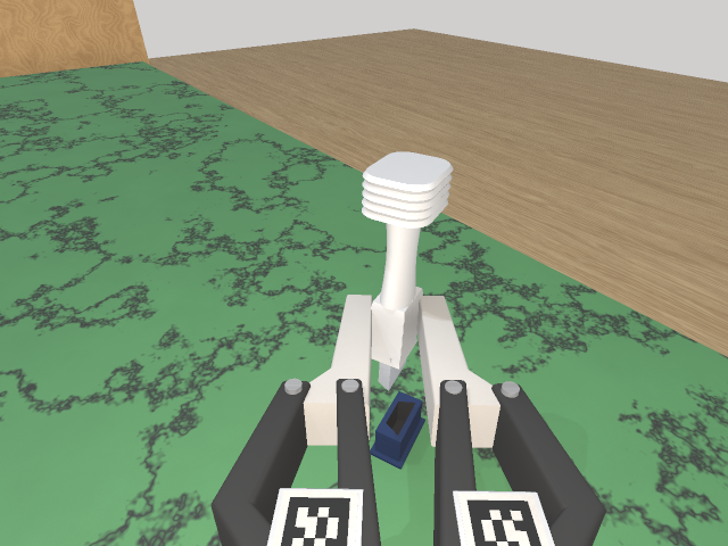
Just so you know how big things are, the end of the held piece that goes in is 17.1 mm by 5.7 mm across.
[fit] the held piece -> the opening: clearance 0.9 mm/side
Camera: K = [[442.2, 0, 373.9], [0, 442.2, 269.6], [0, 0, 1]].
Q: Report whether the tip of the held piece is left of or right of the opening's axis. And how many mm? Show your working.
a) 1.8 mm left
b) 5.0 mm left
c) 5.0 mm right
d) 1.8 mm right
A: Lower end at x=391, y=375, opening at x=399, y=415
Gap along the axis ≈ 32.8 mm
Pushed straight in, it lands at x=388, y=424
Its miss has a component of 10.9 px left
Scale that way ≈ 2.2 px/mm
Offset = 10.9 / 2.2 = 5.0 mm
Answer: b
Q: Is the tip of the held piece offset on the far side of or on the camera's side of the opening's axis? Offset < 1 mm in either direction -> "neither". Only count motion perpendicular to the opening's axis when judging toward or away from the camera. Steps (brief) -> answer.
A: Lower end at x=391, y=375, opening at x=399, y=415
Gap along the axis ≈ 32.8 mm
Pushed straight in, it lands at x=388, y=424
Its miss has a component of 9.8 px towards the camera
Scale that way ≈ 1.89 px/mm
Offset = 9.8 / 1.89 = 5.2 mm
Answer: Camera's side
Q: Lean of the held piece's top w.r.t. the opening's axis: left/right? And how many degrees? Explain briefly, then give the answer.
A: Lower end at x=391, y=375
50 mm back along its center line: x=400, y=272
If it were straight, that would be at x=396, y=276
The difference has a component of 3.3 px right
At about 2.92 px/mm, that's 3.3 / 2.92 = 1.1 mm
Its top leans asin(1.1 / 50) = 1° that way, so its lower end points left
Answer: 1° right
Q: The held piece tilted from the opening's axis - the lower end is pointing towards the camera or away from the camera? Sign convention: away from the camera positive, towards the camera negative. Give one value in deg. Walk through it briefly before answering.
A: If it were straight, the held piece would be seen about 41° from end-on
It's seen about 44° from end-on
Its top leans 44 - 41 = 3° away from the camera, so its lower end points towards the camera
Answer: -3
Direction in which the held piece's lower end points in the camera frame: [-0.04, 0.84, 0.54]
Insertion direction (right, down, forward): [-0.01, 0.81, 0.59]
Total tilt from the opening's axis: 3°
